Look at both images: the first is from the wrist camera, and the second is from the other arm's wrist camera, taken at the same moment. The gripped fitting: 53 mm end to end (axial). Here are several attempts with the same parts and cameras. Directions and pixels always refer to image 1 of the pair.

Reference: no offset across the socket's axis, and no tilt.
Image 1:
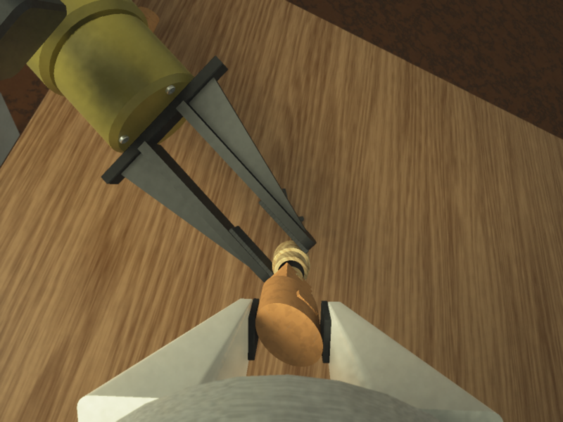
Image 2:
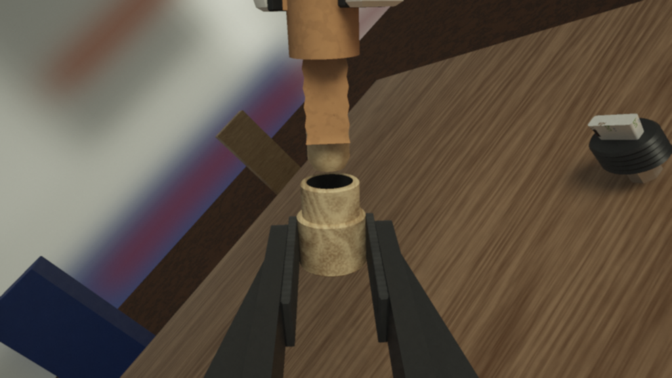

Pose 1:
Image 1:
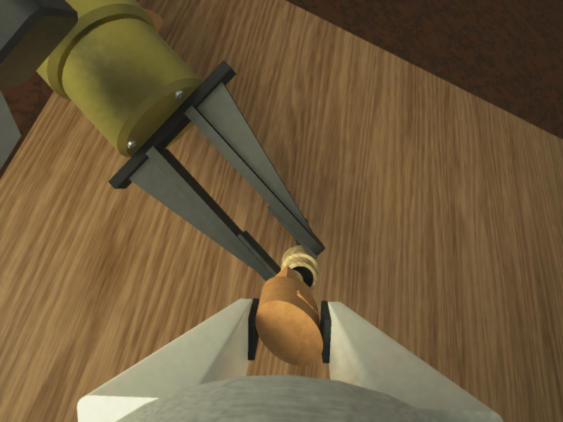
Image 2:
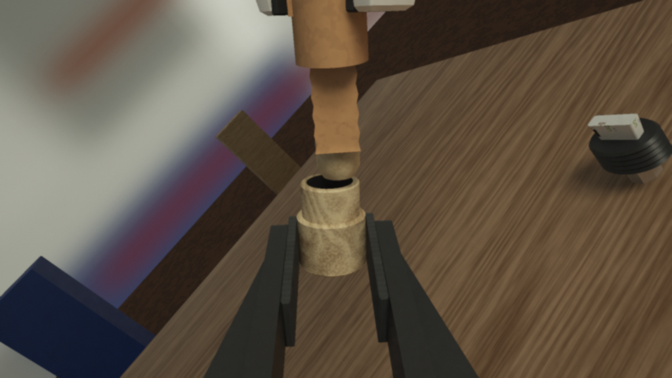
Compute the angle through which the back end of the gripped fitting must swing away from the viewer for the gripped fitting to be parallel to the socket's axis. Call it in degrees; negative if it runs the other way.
2
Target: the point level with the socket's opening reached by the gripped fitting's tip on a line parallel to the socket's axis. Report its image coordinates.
(291, 277)
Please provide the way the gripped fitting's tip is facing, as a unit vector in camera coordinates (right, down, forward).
[0.03, -0.13, 0.99]

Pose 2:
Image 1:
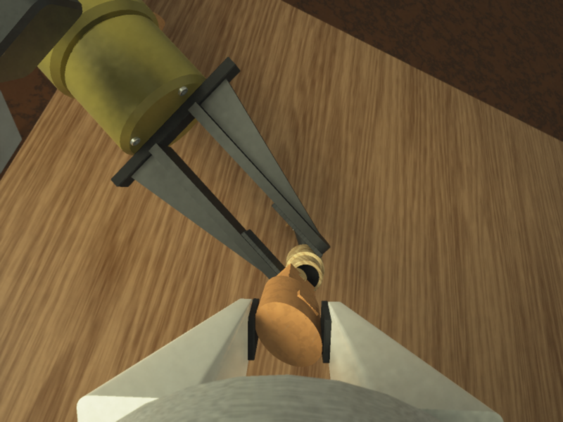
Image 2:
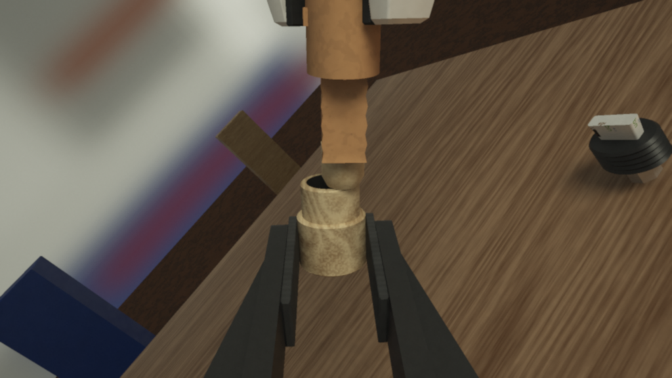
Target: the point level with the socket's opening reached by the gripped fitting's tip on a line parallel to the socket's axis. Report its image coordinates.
(294, 276)
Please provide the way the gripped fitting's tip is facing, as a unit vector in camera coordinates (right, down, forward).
[0.07, -0.16, 0.98]

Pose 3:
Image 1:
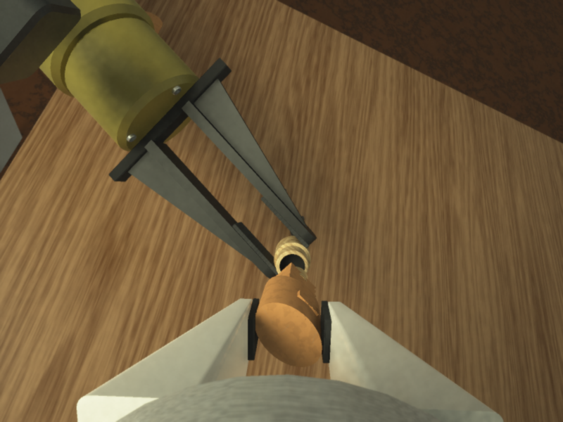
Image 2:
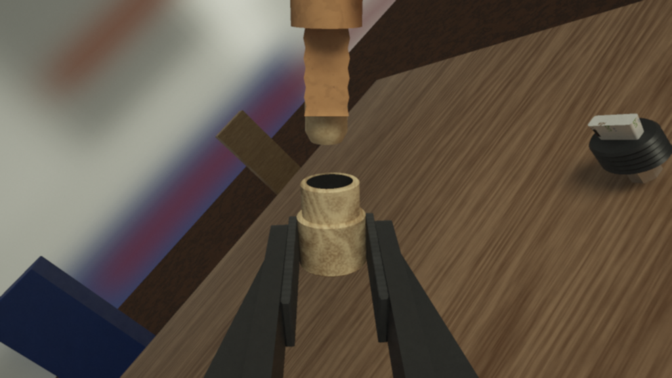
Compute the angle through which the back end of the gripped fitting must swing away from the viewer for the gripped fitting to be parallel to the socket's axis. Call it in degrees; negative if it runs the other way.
-1
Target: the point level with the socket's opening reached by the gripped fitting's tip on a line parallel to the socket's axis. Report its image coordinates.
(295, 268)
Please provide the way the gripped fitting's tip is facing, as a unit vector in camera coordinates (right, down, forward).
[0.08, -0.17, 0.98]
